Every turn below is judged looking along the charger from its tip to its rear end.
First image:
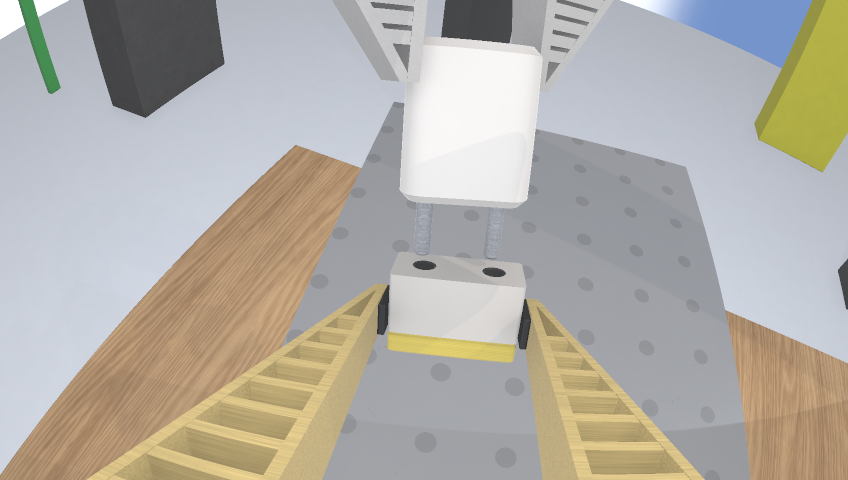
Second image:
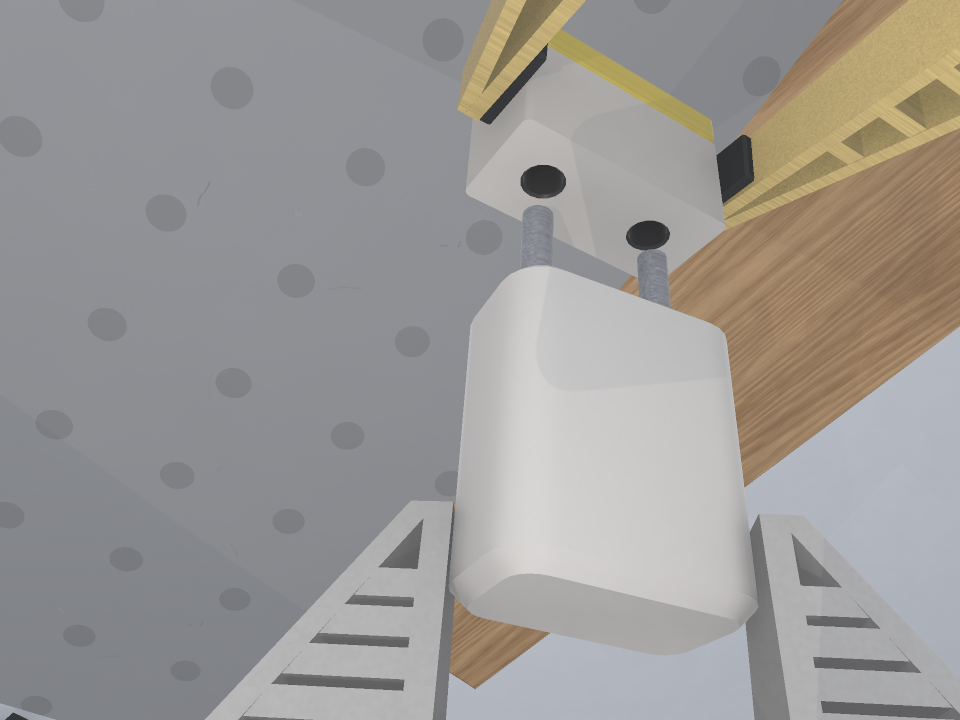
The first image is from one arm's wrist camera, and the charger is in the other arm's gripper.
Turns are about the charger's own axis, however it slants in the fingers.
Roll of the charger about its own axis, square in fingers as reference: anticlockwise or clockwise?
anticlockwise
